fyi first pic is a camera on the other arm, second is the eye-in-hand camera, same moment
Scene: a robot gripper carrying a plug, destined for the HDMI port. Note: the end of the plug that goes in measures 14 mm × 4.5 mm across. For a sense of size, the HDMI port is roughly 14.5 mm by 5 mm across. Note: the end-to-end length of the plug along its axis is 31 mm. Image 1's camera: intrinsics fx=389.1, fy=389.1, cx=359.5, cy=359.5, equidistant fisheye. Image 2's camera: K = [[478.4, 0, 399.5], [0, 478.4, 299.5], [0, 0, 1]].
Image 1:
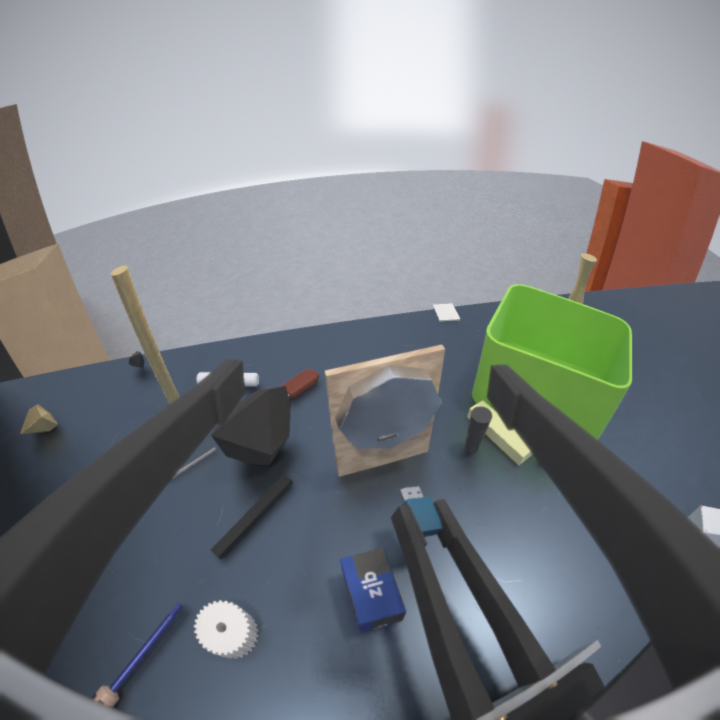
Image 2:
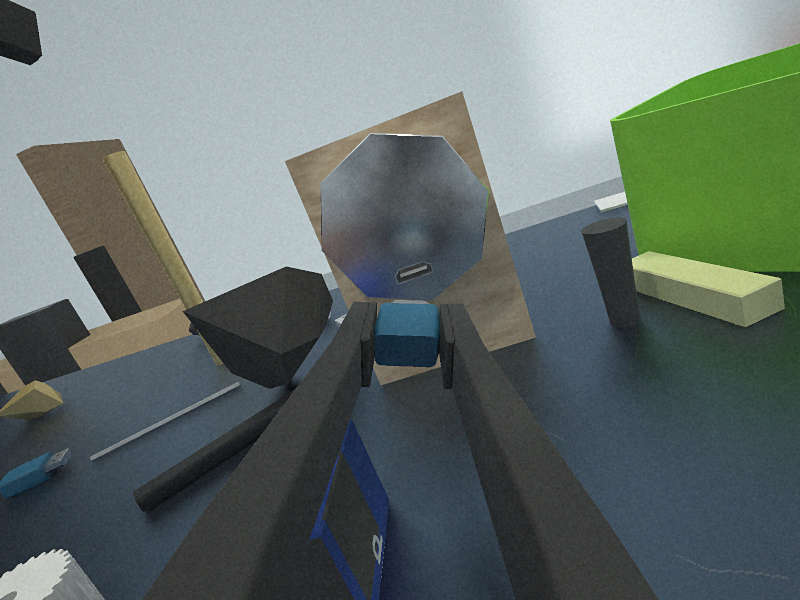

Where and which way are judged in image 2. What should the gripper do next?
Twist the plug 21° counterclockwise, as seen from its back end. Shift the plug 0.7 mm right and 0.8 mm farther from the camera. Then push it straight in.
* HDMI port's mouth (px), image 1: (387, 437)
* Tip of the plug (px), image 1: (410, 488)
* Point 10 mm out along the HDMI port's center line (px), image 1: (392, 449)
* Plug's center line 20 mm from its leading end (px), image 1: (421, 517)
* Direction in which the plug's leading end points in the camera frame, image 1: [-0.26, -0.64, 0.72]
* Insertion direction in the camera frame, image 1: [-0.29, -0.63, 0.72]
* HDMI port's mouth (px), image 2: (413, 271)
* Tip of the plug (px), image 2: (410, 306)
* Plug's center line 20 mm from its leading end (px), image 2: (407, 333)
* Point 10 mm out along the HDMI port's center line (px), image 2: (413, 279)
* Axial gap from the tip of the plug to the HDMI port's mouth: 41.8 mm
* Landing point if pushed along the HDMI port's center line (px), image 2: (411, 269)
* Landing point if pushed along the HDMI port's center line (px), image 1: (386, 436)
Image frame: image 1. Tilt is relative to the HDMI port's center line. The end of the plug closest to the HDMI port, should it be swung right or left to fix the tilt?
It should be swung left.
